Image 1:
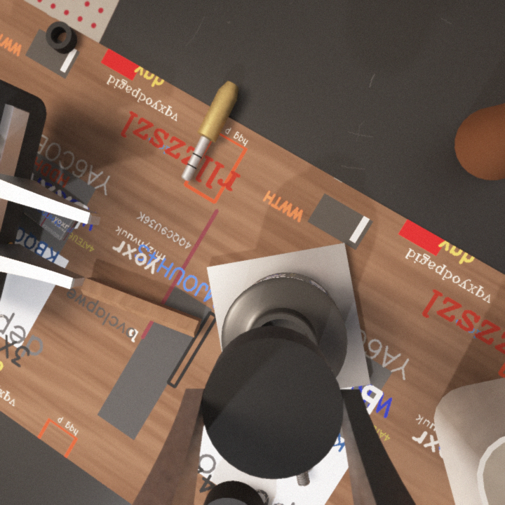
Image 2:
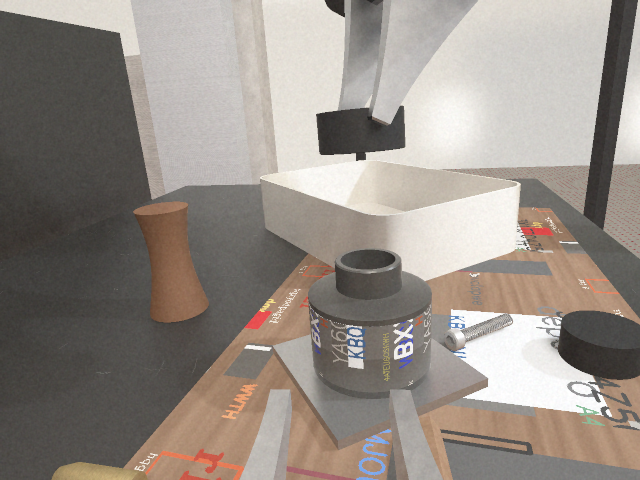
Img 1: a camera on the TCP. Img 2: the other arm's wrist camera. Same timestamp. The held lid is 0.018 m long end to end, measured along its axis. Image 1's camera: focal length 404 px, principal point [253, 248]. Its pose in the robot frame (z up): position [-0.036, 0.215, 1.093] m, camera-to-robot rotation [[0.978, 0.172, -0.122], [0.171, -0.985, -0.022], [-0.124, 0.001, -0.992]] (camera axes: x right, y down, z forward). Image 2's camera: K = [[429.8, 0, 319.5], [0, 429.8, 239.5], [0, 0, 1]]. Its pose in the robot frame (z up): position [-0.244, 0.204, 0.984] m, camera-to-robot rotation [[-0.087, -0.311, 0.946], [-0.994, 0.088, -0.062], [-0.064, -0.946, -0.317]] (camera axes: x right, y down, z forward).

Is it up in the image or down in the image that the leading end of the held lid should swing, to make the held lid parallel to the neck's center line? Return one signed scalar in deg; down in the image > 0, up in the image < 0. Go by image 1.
0
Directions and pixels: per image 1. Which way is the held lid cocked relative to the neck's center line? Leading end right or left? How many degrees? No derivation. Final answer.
5 degrees left
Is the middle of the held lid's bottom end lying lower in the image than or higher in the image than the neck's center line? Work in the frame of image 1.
Higher
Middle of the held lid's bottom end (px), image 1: [271, 386]
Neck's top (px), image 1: [281, 349]
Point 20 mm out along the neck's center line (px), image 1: [278, 360]
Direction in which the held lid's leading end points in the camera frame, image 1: [0.04, 0.00, 1.00]
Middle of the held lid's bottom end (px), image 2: [362, 150]
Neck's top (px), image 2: [367, 258]
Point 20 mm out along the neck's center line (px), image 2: [366, 221]
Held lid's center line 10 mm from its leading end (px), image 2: [360, 129]
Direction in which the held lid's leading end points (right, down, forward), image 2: [0.09, 0.97, 0.24]
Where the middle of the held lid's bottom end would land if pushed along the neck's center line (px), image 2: [365, 259]
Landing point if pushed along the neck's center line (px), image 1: [281, 346]
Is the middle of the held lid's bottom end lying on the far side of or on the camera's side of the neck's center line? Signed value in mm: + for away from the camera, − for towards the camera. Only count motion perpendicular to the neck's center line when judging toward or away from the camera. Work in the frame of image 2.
-0.4
